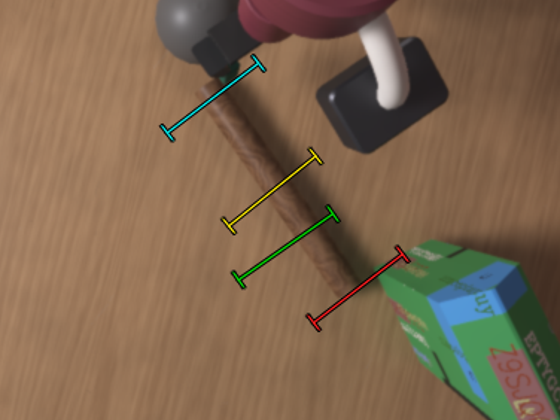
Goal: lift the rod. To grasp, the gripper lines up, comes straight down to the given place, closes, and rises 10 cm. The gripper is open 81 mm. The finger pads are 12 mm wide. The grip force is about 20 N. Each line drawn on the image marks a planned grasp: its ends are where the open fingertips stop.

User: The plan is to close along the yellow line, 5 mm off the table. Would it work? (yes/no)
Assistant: yes
